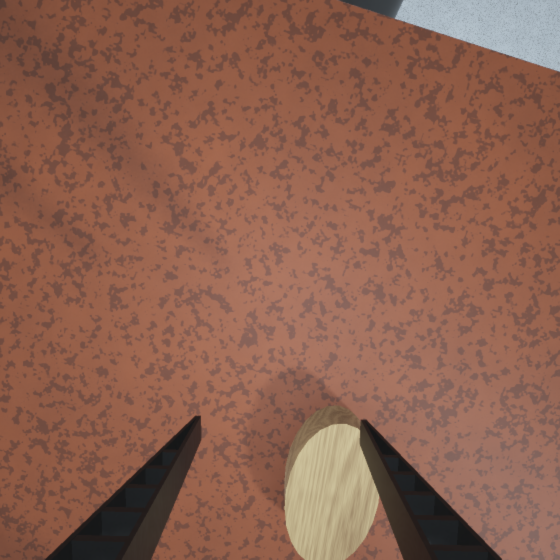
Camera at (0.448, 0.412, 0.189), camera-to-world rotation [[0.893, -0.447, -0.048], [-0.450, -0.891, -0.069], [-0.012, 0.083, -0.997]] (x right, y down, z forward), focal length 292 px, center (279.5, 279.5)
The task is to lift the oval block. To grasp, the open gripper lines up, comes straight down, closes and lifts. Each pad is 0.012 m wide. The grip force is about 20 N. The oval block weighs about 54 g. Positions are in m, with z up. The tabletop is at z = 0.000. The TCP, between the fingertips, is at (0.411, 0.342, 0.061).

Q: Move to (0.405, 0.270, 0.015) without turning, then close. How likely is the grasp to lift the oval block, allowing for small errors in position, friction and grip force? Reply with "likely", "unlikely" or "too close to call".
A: likely

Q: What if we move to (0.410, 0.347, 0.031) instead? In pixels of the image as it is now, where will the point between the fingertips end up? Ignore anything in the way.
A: (276, 390)

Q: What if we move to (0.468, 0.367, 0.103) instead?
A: (410, 359)

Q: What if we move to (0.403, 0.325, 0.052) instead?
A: (281, 453)

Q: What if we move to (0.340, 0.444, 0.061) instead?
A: (38, 301)
